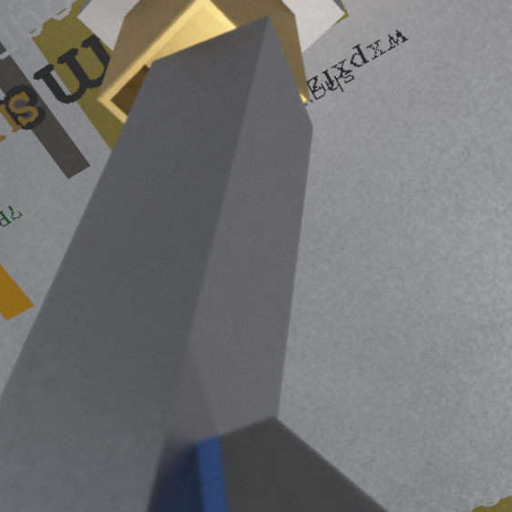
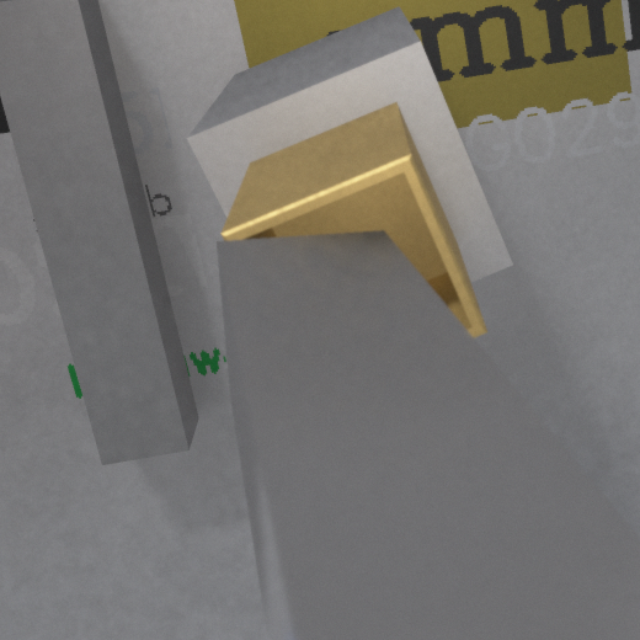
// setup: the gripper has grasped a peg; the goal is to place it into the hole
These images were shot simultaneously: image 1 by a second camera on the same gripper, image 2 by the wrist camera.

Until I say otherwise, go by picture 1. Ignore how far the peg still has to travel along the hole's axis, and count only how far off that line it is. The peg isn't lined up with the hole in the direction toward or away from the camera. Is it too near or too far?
Too near
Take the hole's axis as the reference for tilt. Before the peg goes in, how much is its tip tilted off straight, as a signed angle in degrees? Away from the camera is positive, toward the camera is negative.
-5°
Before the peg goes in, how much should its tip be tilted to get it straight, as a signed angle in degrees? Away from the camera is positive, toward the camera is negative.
+5°
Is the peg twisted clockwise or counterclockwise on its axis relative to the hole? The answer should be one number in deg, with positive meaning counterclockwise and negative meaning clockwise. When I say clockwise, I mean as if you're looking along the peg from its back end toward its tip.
-21
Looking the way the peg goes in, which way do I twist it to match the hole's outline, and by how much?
Counterclockwise, 21°
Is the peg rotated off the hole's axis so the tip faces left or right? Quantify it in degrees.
right, 7°
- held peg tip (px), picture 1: (233,94)
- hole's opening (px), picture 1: (201,100)
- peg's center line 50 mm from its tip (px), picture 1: (180,286)
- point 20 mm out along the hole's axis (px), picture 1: (197,150)
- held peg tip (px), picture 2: (307,315)
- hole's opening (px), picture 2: (358,285)
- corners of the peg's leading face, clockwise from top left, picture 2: (216,241), (384,230), (391,383), (230,399)
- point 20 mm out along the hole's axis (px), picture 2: (359,336)
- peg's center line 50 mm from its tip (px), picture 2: (374,478)
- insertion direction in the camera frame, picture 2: [-0.16, -0.33, 0.93]
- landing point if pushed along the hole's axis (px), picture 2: (309,297)
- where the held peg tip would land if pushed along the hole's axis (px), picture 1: (233,78)
